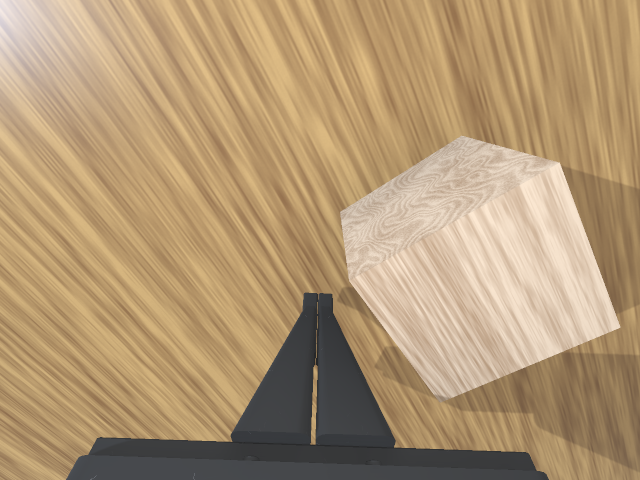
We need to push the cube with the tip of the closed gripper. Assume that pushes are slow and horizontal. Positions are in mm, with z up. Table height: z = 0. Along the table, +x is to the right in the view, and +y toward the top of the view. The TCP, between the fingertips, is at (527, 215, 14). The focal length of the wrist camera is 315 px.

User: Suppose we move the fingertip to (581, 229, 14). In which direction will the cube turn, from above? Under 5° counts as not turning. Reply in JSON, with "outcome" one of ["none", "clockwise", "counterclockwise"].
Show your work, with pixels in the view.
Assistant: The push goes from (318, 300) to (436, 276).
In the view, it goes mostly right.
The center of mass is at (451, 258). Projected to the push's height, it's at (437, 240).
The push's line passes below the center of mass.
Pushing right, below the center of mass, turns it counterclockwise.
Answer: {"outcome": "counterclockwise"}

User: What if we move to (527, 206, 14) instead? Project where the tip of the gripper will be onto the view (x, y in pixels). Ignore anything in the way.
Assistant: (318, 315)

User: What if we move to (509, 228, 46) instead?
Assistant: (265, 321)

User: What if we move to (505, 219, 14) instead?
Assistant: (270, 293)

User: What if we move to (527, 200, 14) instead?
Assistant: (318, 325)
